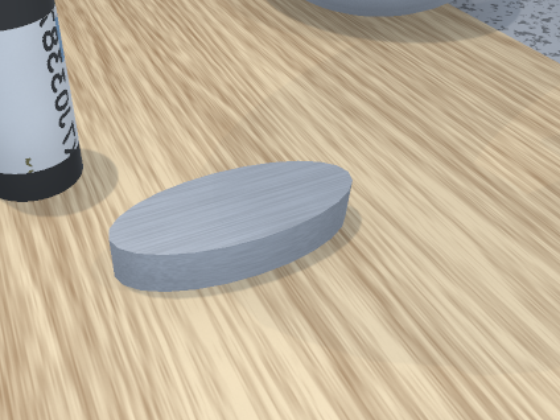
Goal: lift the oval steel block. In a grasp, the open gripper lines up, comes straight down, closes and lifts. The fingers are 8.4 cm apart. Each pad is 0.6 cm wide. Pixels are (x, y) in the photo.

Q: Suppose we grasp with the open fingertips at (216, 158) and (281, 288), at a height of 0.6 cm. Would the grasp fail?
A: No.
